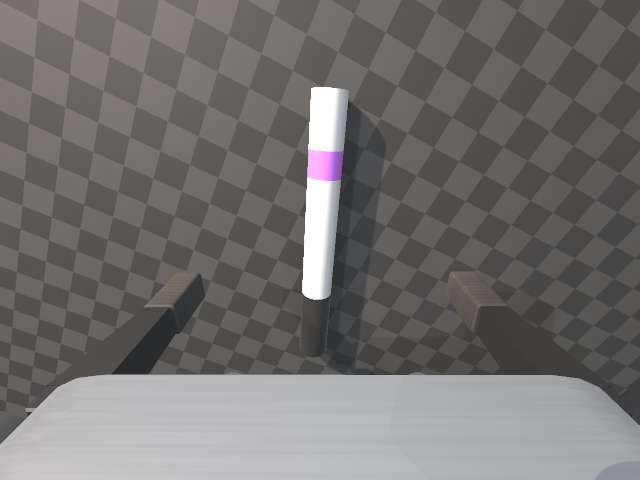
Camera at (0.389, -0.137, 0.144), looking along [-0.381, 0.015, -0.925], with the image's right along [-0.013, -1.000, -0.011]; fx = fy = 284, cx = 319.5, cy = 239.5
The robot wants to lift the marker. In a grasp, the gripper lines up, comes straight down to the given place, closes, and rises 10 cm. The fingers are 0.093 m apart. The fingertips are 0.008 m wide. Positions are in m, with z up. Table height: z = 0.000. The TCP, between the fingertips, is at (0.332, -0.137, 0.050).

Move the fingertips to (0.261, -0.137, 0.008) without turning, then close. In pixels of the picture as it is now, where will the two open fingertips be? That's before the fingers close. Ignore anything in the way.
(248, 349) and (400, 349)

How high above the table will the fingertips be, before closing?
0.008 m

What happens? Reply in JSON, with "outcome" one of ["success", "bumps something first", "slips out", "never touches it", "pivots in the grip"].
{"outcome": "success"}

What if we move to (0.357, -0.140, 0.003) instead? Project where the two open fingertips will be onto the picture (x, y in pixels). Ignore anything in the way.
(237, 194) and (423, 192)

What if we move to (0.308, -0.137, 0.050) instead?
(213, 334) and (437, 334)

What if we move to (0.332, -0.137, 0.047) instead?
(206, 281) and (443, 280)
